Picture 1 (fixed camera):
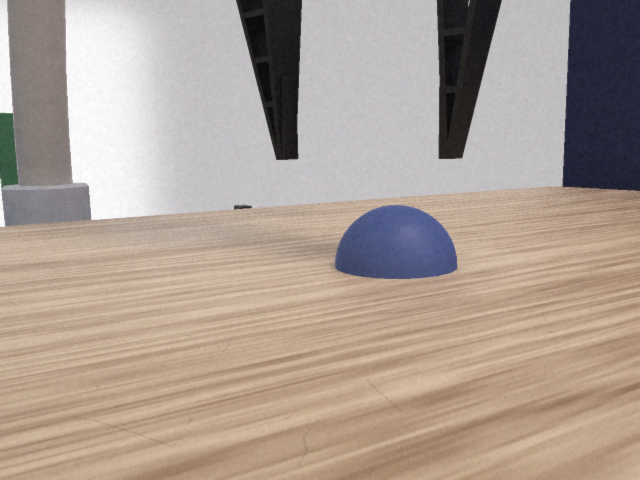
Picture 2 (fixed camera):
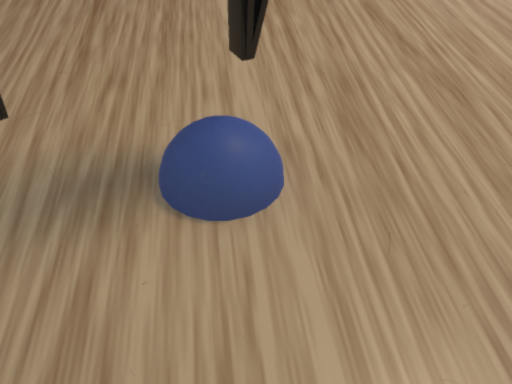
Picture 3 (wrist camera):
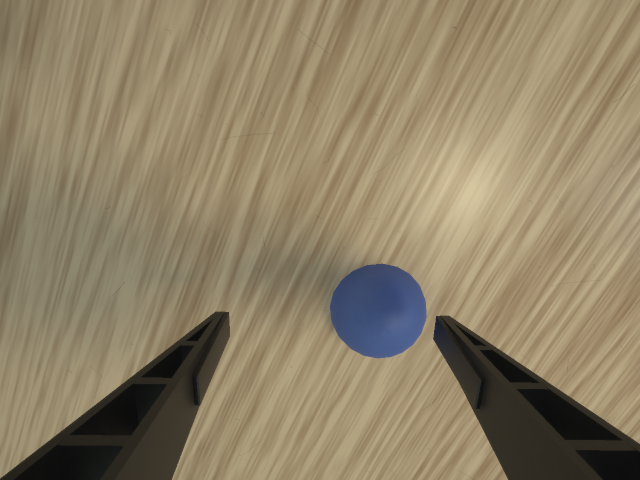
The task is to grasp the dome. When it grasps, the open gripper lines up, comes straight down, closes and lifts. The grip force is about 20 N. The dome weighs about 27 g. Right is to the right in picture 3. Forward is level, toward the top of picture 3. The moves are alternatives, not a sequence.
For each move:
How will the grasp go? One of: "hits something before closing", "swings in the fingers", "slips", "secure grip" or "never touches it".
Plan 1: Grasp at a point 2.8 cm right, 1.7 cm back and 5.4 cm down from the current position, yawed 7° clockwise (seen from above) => hits something before closing
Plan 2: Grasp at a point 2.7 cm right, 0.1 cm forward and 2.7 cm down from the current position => slips
